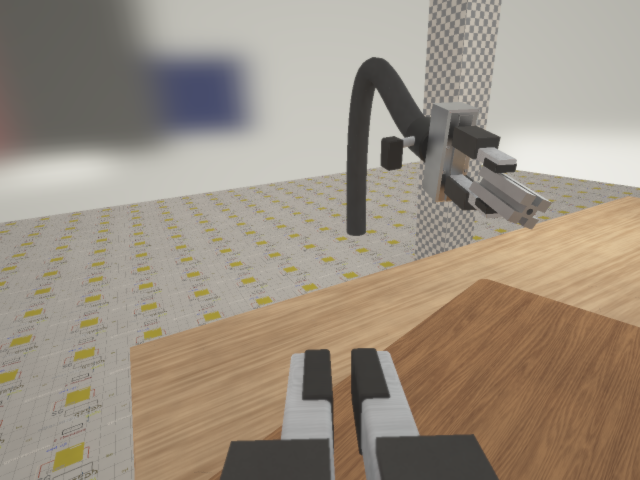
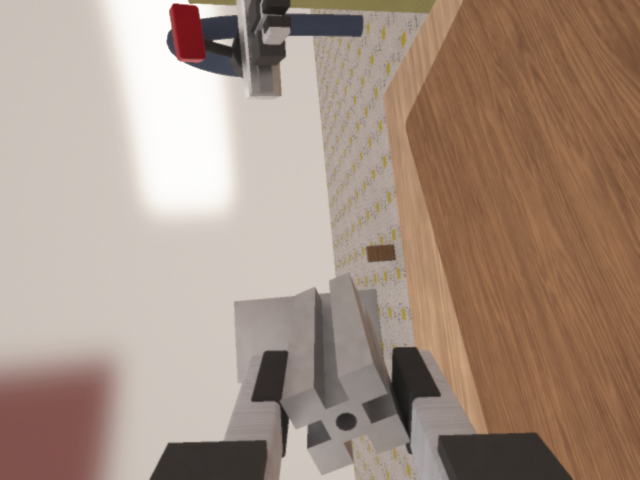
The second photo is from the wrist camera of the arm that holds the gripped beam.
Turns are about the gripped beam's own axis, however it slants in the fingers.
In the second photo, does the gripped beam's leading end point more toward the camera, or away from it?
Away

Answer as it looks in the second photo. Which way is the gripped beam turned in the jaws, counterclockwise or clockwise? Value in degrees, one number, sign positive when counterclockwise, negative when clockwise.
23
